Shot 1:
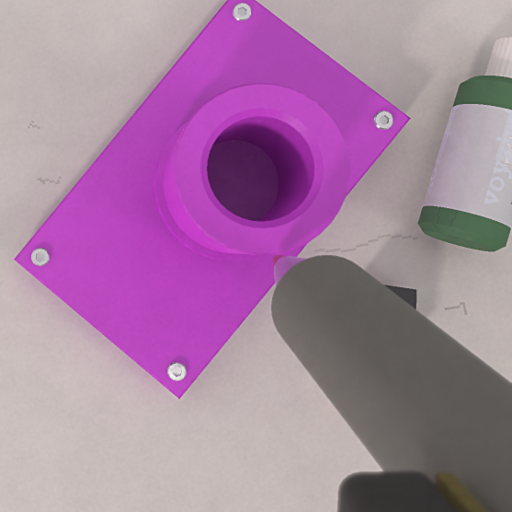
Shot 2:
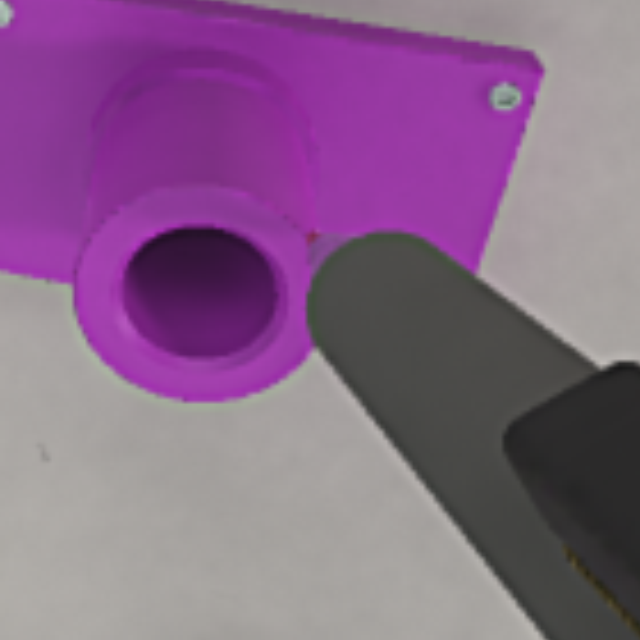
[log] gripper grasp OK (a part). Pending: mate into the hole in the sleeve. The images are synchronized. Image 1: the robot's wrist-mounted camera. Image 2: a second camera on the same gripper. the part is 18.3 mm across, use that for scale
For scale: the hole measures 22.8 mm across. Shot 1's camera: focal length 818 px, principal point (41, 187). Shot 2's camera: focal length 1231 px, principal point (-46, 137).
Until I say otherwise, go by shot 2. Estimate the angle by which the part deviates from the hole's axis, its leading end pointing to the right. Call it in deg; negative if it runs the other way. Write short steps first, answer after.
Leading end at (313, 237)
50 mm back along its center line: (457, 377)
If it were straight, that would be at (352, 470)
The difference has a component of 109.3 px to the right
At about 10.48 px/mm, that's 109.3 / 10.48 = 10.4 mm
Its back end leans asin(10.4 / 50) = 12° that way, so its leading end points to the left
Final answer: -12
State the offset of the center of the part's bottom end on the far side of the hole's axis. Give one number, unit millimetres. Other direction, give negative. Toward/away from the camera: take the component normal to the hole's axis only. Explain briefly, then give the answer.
Leading end at (313, 237), hole at (198, 299)
Gap along the axis ≈ 1.9 mm
Pushed straight in, it lands at (312, 231)
Its miss has a component of 62.3 px nearer to the camera
Scale that way ≈ 6.11 px/mm
Offset = 62.3 / 6.11 = 10.2 mm
Final answer: -10.2
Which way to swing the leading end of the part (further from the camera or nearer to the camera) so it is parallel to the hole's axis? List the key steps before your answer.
Leading end at (313, 237)
50 mm back along its center line: (457, 377)
If it were straight, that would be at (352, 470)
The difference has a component of 77.9 px nearer to the camera
At about 8.2 px/mm, that's 77.9 / 8.2 = 9.5 mm
Its back end leans asin(9.5 / 50) = 11° that way, so its leading end points further from the camera
Final answer: Nearer
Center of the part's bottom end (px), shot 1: (277, 258)
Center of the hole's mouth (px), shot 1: (261, 167)
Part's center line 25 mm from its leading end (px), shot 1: (316, 298)
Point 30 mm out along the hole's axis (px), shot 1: (291, 151)
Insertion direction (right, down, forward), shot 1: [0.09, 0.07, 0.99]
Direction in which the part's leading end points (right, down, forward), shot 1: [0.00, -0.20, 0.98]
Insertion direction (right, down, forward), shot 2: [0.18, -0.40, 0.90]
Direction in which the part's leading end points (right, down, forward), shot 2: [0.00, -0.20, 0.98]
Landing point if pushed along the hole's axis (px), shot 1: (275, 258)
